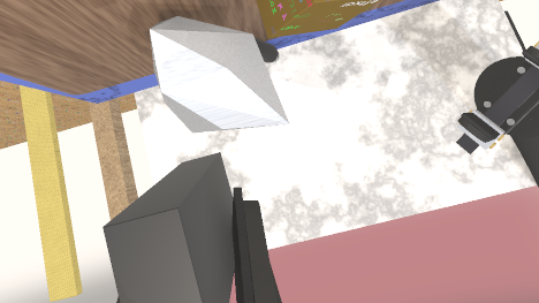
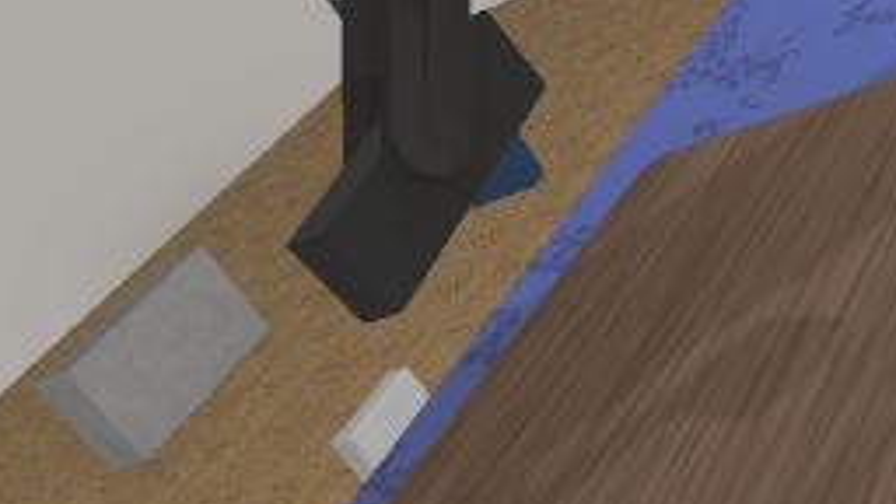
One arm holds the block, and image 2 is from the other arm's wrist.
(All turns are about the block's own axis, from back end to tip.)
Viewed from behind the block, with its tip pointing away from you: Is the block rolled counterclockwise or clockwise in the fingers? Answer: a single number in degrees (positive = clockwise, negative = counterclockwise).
-16

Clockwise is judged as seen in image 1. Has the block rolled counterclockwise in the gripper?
yes
